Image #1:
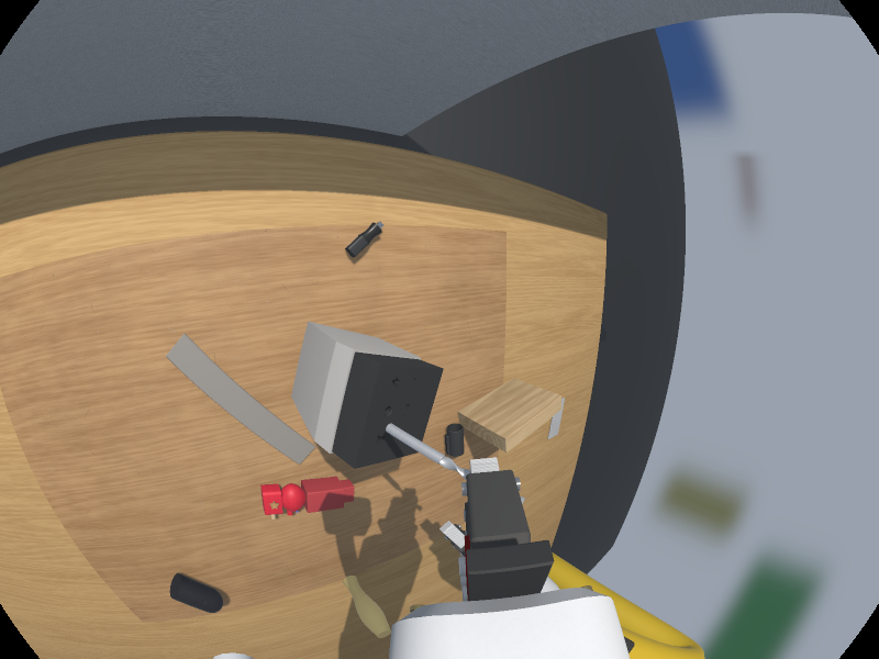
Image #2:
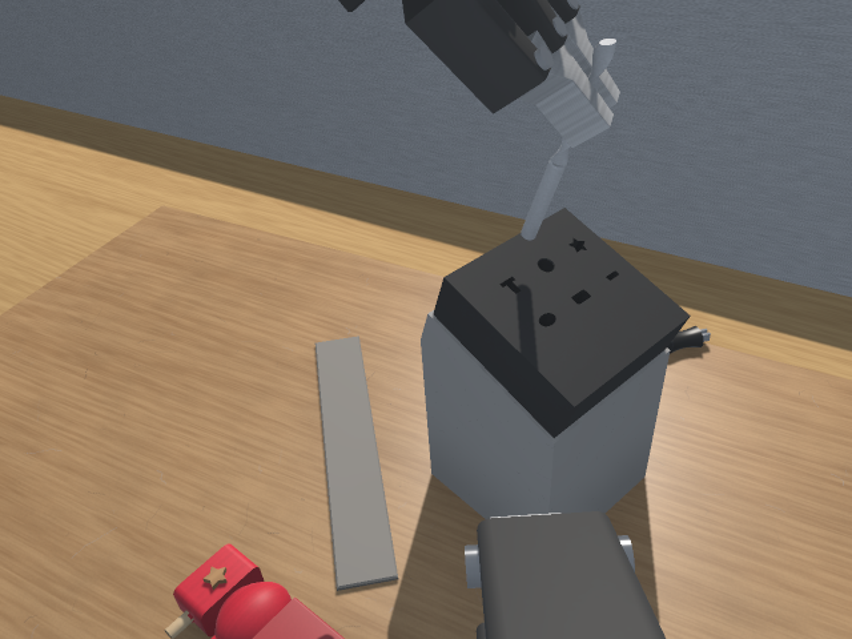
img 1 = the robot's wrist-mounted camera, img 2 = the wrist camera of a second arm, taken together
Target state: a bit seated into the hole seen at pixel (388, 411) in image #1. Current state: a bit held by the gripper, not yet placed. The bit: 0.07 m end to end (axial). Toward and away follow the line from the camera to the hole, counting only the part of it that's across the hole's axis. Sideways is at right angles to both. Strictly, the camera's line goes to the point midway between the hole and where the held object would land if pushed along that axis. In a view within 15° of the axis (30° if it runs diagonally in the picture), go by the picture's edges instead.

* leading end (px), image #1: (388, 427)
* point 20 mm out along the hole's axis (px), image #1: (418, 427)
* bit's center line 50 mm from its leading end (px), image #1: (480, 481)
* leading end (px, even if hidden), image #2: (528, 235)
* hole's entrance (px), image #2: (546, 265)
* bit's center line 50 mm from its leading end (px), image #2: (580, 108)
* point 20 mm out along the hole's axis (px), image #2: (566, 220)
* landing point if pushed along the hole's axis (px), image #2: (520, 254)
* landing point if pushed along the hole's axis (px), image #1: (375, 419)

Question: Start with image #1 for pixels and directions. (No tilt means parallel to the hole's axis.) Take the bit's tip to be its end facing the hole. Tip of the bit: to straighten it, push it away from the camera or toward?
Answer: Away

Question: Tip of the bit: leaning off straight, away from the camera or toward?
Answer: Toward

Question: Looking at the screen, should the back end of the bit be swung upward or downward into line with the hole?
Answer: upward

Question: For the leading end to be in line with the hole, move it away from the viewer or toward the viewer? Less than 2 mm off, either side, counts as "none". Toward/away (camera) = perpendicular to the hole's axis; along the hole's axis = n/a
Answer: away

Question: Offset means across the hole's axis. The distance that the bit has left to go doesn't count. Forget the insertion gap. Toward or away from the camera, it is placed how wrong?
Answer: Too much toward the camera

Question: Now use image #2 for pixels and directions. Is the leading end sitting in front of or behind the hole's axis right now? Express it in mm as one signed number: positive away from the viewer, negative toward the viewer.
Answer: 0
